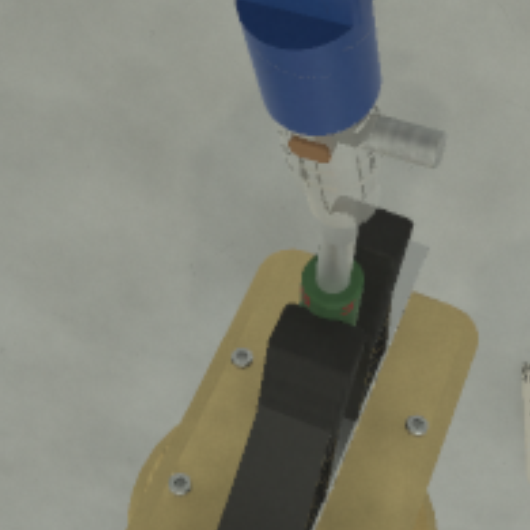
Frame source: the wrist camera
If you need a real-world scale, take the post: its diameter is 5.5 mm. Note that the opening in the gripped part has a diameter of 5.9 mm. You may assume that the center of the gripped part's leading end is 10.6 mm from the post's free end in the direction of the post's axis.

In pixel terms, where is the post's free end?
(339, 229)
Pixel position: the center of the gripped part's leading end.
(343, 197)
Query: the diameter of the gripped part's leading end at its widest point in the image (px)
72
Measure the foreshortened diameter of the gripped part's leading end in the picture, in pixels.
63
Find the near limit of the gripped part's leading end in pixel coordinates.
(339, 229)
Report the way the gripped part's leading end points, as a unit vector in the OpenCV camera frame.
[0.17, 0.37, 0.91]
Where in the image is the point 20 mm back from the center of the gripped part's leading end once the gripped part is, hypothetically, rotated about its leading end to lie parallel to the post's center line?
(353, 121)
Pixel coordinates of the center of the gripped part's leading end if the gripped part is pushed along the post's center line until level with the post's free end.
(339, 230)
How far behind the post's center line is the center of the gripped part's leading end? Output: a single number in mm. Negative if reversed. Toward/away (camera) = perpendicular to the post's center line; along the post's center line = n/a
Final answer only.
0
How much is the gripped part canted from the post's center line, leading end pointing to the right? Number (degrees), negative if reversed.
+8.8
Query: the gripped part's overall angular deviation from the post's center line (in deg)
8.9
